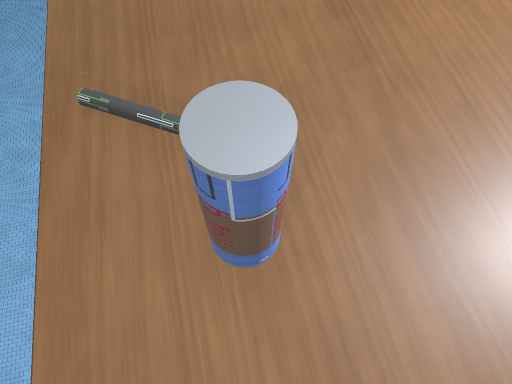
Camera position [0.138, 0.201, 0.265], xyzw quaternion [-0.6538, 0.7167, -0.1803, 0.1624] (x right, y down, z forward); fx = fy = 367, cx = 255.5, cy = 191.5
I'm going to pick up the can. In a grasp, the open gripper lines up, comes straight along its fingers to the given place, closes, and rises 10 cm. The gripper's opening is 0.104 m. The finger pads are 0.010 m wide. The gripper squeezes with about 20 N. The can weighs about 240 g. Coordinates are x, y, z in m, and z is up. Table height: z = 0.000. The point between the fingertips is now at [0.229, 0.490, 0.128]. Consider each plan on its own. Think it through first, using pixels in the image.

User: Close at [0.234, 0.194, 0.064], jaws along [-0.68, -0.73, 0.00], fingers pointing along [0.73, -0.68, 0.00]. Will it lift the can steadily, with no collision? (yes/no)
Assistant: Open fingertips: [188, 163] and [324, 258]
Their height above the table: 0.064 m
Way in: clear.
The fingers overlap it by 0.024 m from their tips.
Width at the pads: 0.052 m
Once gripped, the pads press on it about 10° from head-on.
Weight: about 240 g
Center of mass: [242, 194]
The pads can hold that.
Answer: yes

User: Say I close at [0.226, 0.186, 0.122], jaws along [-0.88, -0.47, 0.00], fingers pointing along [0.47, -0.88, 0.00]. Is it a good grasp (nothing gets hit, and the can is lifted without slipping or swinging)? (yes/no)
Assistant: Open fingertips: [212, 95] and [341, 260]
Their height above the table: 0.122 m
Way in: clear.
The fingers overlap it by 0.030 m from their tips.
Width at the pads: 0.054 m
Once gripped, the pads press on it about 10° from head-on.
Weight: about 240 g
Center of mass: [242, 194]
The pads can hold that.
Answer: yes

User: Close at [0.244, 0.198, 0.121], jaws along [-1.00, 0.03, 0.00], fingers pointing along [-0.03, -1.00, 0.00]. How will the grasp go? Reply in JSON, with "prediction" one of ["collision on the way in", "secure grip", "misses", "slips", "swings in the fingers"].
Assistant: Open fingertips: [236, 61] and [244, 241]
Their height above the table: 0.121 m
Way in: clear.
The fingers overlap it by 0.027 m from their tips.
Width at the pads: 0.052 m
Once gripped, the pads press on it head-on.
Weight: about 240 g
Center of mass: [242, 194]
The pads can hold that.
Answer: {"prediction": "secure grip"}

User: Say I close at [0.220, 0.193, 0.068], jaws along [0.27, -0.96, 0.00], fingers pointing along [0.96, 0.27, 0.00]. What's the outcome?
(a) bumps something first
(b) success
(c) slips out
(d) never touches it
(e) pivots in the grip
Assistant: Open fingertips: [167, 256] and [335, 197]
Their height above the table: 0.068 m
Way in: clear.
The fingers overlap it by 0.004 m from their tips.
They meet a corner or a slope.
That's too steep for friction to hold.
Answer: c

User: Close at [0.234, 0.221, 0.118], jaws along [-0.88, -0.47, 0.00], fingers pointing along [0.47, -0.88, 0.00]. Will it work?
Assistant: Open fingertips: [146, 92] and [254, 251]
Their height above the table: 0.118 m
Way in: clear.
The fingers overlap it by 0.003 m from their tips.
They meet a corner or a slope.
That's too steep for friction to hold.
Answer: No
